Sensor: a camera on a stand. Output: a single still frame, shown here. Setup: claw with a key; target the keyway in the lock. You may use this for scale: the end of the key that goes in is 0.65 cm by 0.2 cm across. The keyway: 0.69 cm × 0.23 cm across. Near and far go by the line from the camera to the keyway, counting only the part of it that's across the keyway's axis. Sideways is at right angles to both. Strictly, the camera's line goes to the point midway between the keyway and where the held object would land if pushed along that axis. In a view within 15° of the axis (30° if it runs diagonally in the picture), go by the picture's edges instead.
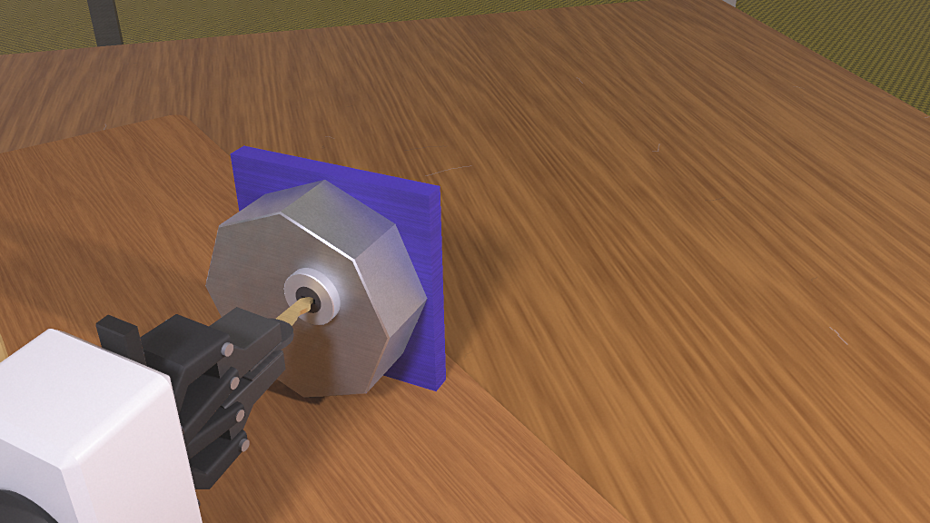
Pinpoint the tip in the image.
(310, 299)
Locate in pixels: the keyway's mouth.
(308, 299)
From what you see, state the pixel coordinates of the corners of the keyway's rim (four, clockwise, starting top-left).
(301, 295), (315, 299), (315, 304), (301, 300)
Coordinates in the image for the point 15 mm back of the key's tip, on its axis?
(290, 316)
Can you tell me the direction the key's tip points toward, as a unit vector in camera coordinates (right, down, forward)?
[0.41, -0.42, 0.81]
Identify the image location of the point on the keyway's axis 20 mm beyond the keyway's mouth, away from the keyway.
(279, 325)
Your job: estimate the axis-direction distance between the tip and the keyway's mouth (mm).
1.4
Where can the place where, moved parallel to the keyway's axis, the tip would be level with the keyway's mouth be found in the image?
(312, 297)
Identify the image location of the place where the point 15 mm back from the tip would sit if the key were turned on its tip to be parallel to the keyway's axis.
(289, 318)
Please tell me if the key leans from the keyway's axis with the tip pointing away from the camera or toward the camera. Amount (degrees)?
4° away
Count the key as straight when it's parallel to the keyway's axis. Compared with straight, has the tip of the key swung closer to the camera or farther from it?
farther
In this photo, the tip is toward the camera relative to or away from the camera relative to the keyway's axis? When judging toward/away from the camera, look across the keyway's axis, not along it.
Toward
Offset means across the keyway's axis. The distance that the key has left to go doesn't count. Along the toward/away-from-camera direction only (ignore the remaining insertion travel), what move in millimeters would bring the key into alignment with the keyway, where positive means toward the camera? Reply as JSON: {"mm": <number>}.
{"mm": -3.0}
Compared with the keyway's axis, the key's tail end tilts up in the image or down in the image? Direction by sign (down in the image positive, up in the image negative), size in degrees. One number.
-1
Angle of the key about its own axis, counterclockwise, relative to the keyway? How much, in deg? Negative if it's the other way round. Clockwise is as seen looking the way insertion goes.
-3
